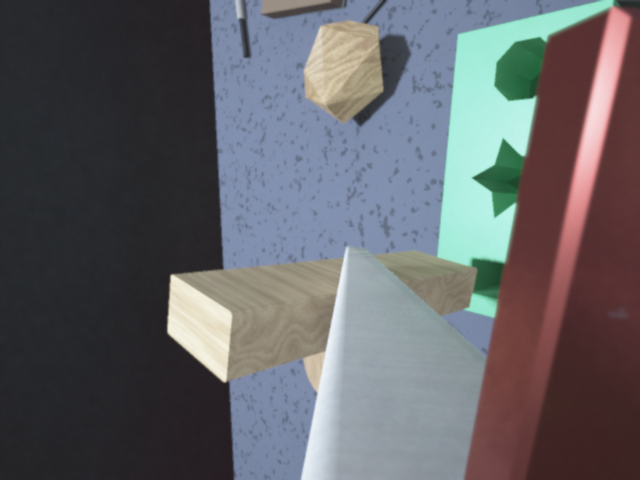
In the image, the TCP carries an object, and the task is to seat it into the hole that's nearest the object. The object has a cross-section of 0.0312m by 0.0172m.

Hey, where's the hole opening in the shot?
[500, 281]

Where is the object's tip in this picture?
[440, 277]

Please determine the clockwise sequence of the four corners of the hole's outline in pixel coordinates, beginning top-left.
[471, 258], [536, 269], [532, 307], [467, 292]

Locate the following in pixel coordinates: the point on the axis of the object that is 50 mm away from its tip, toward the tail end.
[364, 292]

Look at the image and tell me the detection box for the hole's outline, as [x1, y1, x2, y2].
[467, 258, 536, 307]

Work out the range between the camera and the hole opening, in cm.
23.0 cm

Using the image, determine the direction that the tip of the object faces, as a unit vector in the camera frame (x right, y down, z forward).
[0.73, -0.04, 0.69]

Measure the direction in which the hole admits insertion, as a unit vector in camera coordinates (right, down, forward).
[0.73, -0.04, 0.69]

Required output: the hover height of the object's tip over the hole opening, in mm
43 mm

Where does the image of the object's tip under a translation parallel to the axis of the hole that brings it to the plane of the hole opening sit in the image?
[485, 269]

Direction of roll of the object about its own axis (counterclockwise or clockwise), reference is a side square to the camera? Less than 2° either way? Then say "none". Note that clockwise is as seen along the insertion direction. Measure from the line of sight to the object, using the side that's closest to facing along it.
clockwise

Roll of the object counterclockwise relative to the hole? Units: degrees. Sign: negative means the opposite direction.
-5

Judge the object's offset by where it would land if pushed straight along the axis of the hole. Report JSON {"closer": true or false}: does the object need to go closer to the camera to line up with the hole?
{"closer": true}

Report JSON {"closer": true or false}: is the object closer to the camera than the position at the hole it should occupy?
{"closer": false}

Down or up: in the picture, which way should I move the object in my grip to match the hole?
down

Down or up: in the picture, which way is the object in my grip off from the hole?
up
